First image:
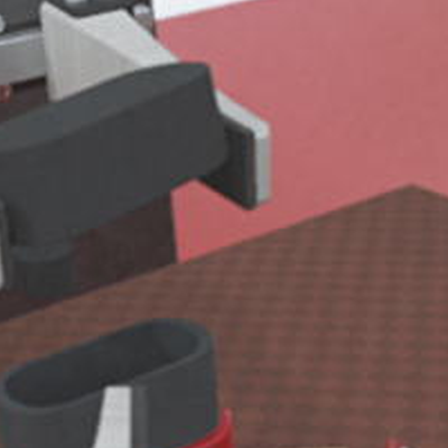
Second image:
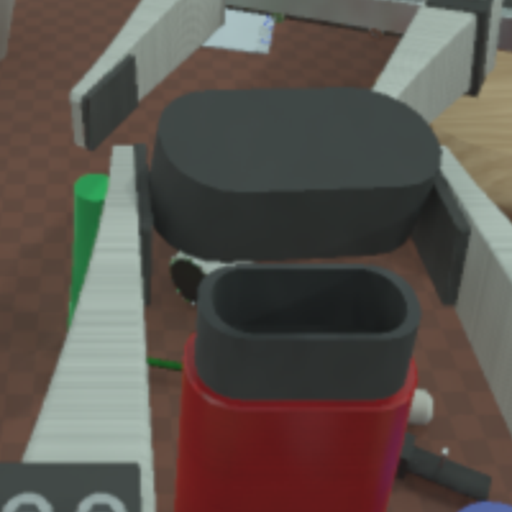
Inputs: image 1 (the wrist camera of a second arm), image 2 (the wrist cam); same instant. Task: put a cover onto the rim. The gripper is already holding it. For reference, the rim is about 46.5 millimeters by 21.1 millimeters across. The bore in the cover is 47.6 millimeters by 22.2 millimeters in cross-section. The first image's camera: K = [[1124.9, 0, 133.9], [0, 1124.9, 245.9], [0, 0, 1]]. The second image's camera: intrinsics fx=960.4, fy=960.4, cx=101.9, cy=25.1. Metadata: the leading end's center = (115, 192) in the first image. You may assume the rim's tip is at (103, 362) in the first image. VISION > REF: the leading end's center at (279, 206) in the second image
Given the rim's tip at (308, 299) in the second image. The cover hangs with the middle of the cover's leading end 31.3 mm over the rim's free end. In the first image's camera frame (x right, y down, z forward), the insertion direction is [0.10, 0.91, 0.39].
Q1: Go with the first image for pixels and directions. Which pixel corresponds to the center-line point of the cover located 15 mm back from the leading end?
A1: (95, 119)
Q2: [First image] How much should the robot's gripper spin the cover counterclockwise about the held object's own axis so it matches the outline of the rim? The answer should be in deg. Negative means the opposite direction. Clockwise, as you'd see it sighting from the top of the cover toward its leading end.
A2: -9
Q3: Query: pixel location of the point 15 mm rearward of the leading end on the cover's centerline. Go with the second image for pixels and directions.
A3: (297, 149)
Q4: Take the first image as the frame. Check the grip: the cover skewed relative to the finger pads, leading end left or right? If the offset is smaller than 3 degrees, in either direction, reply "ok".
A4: Right
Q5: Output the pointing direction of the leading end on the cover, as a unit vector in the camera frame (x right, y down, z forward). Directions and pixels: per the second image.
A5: [-0.10, 0.80, 0.59]
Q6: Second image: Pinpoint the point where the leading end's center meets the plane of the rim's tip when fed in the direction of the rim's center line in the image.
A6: (265, 323)
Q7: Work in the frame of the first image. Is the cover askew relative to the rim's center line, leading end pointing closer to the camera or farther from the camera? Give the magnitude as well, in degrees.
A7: Closer, 3 degrees
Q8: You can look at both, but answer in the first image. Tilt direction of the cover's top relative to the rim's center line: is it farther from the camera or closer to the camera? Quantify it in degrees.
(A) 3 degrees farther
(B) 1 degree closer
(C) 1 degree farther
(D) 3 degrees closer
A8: A
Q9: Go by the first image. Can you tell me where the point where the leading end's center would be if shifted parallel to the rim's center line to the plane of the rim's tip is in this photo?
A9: (131, 334)
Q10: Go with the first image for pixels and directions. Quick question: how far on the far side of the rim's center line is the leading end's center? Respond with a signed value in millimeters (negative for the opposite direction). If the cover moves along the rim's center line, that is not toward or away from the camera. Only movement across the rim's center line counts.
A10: 10.2
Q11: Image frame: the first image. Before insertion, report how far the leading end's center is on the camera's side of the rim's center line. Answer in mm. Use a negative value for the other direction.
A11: -10.2
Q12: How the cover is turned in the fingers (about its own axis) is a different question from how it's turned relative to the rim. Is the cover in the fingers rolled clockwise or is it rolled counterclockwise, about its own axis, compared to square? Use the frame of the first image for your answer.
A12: Counterclockwise
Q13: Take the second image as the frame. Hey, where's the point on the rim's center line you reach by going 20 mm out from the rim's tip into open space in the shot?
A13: (319, 228)
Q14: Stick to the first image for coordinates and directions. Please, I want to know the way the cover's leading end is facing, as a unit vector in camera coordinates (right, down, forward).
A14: [0.24, 0.91, 0.34]
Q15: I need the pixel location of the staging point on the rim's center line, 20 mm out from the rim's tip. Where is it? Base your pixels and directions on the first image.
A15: (91, 270)
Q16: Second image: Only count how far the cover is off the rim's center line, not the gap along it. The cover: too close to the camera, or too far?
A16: Too close
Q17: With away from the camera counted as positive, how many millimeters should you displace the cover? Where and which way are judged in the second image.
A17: 8.9 mm
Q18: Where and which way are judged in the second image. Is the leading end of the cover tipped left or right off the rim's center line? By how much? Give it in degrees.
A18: Left, 7 degrees
